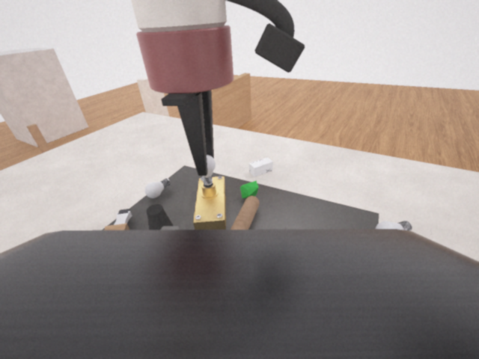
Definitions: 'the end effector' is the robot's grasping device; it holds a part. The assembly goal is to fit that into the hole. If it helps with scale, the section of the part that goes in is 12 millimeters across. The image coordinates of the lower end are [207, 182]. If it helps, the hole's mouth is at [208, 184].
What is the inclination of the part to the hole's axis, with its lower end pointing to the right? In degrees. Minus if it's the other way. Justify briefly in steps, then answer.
Lower end at [207, 182]
10 mm back along its center line: [207, 175]
If it were straight, that would be at [206, 175]
The difference has a component of 0.5 px to the right
At about 0.84 px/mm, that's 0.5 / 0.84 = 0.6 mm
Its top leans asin(0.6 / 10) = 3° that way, so its lower end points to the left
Answer: -3
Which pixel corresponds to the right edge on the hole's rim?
[213, 183]
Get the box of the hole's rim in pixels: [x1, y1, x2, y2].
[203, 181, 213, 187]
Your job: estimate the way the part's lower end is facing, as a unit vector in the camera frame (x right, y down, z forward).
[0.00, 0.82, 0.57]
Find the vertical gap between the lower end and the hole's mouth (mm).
3.1 mm
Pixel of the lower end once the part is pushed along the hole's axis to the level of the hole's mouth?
[208, 184]
